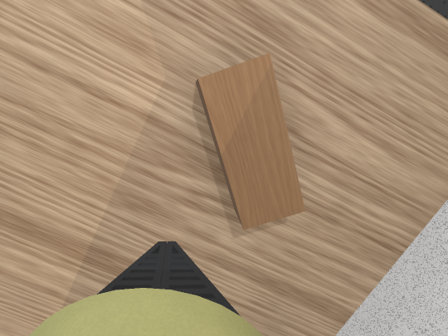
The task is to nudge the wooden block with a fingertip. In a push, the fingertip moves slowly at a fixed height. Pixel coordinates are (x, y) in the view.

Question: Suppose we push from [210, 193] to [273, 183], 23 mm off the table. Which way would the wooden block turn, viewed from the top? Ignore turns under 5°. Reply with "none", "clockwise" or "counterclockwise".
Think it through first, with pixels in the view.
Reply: In the view, it goes mostly right.
The center of mass is at [249, 145].
The push's line passes below the center of mass.
Pushing right, below the center of mass, turns it counterclockwise.
Answer: counterclockwise
